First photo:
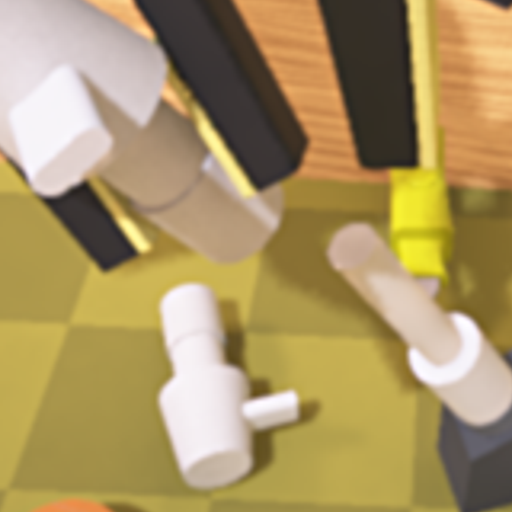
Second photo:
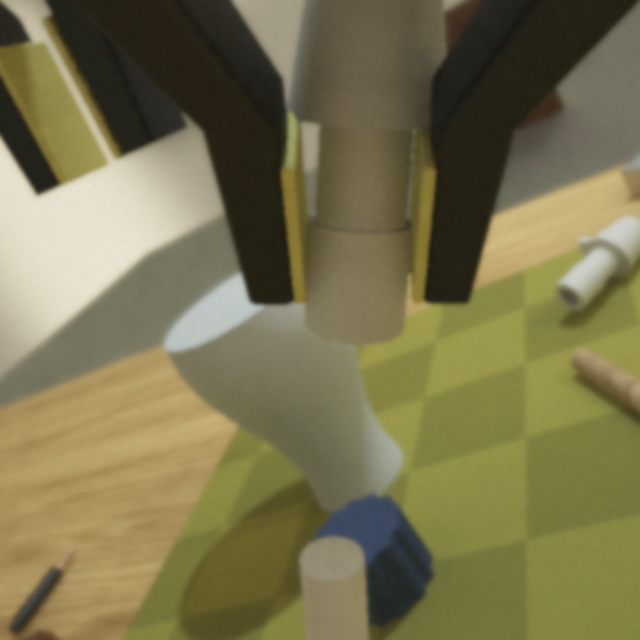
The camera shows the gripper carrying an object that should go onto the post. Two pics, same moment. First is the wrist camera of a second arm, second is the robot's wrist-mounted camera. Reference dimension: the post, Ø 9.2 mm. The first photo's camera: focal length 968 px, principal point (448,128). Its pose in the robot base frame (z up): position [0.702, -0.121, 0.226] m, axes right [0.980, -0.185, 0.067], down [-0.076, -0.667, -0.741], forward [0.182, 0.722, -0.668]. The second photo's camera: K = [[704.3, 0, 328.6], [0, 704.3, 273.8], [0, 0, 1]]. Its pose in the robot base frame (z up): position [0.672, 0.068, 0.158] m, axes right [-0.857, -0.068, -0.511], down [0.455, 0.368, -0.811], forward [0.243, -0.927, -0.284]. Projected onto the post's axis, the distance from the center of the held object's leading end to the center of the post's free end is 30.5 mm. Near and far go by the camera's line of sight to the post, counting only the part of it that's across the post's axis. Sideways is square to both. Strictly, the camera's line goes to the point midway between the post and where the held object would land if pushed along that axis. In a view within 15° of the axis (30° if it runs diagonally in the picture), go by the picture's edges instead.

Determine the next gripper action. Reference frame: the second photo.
Swing the object's tail end 6 deg left, pivoting on its leading end. Move the object 5 mm left and 12 mm towards the camera. Then guide it straight on.
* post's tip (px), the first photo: (351,246)
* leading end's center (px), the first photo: (243,219)
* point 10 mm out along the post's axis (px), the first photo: (325,216)
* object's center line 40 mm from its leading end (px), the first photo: (27,58)
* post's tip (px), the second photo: (332,558)
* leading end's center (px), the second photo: (354,325)
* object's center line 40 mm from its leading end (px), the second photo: (371,34)
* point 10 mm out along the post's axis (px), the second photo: (327,498)
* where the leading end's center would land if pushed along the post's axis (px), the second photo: (363,505)
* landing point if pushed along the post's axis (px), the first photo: (340,313)
